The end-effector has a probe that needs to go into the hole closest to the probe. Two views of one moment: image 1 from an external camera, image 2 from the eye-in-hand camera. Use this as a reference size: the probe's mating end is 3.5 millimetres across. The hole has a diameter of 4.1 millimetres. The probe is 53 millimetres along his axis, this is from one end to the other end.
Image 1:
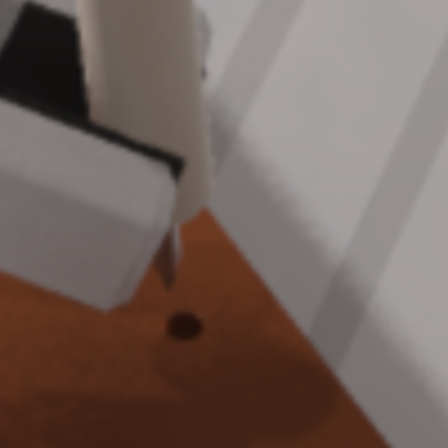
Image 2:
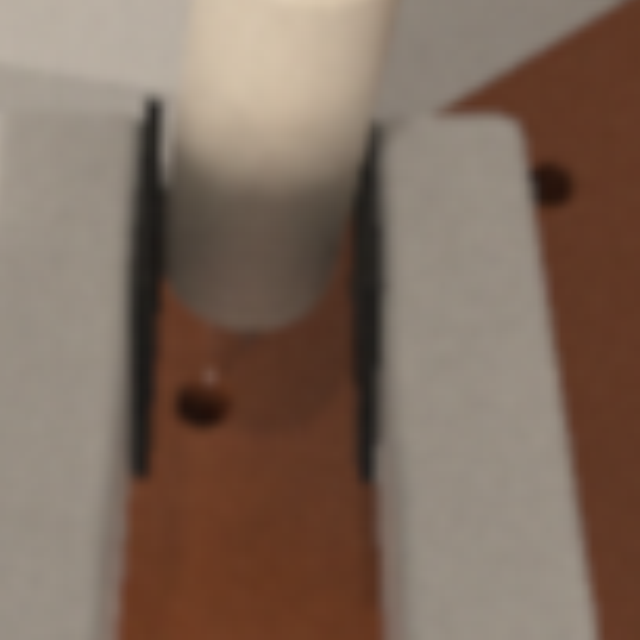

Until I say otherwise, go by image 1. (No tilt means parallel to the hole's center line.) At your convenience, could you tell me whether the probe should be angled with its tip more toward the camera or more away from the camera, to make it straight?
Toward
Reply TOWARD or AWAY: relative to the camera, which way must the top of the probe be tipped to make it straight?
AWAY
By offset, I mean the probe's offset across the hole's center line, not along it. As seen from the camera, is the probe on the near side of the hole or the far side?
near
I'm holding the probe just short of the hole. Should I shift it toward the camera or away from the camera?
I should shift it away from the camera.
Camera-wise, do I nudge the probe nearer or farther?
farther
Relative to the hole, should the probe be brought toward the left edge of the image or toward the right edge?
It should be brought toward the right edge.
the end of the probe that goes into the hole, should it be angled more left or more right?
left
